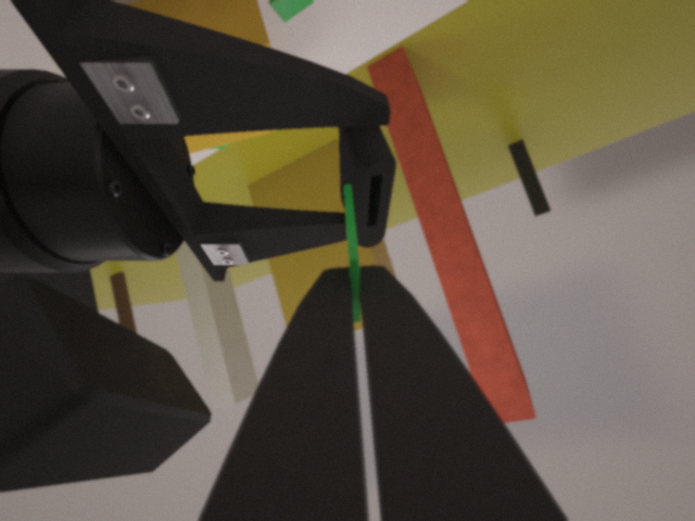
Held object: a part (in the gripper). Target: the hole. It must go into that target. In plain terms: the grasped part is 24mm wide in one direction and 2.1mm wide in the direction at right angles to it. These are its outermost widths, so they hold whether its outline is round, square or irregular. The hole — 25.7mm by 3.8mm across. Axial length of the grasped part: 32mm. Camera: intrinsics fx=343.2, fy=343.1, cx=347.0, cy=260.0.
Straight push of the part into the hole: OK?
Not yet. Swing the part's back end 7 degrees right and 18 degrees to the far side, pivoting on its leading end. Shift the part 9.3 mm right and 5.2 mm to the far side. Then slide it straight in.
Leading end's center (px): [349, 217]
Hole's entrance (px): [374, 203]
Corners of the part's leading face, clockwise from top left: [343, 184], [351, 184], [353, 245], [347, 245]
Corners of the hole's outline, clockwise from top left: [371, 176], [383, 174], [377, 225], [367, 227]
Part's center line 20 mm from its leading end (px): [352, 261]
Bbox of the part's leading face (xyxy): [343, 184, 353, 245]
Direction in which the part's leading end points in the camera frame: [-0.05, -0.69, 0.72]
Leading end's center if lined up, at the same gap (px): [379, 216]
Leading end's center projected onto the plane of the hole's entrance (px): [344, 203]
